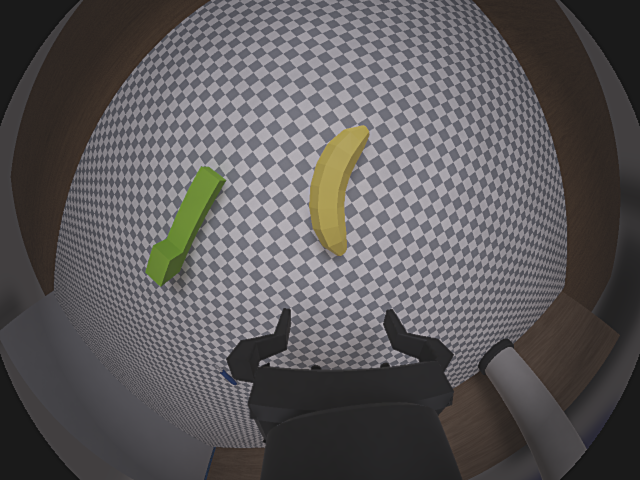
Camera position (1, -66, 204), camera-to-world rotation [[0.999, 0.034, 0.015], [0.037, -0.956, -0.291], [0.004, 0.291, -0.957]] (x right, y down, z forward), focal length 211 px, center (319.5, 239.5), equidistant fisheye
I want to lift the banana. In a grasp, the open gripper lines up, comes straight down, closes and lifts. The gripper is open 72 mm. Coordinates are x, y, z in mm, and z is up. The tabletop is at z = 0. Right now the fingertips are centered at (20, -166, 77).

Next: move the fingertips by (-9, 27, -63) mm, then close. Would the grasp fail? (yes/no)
yes

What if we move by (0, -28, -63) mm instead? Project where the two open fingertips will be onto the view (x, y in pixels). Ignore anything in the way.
(298, 302) and (364, 303)

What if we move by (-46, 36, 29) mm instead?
(209, 290) and (330, 300)
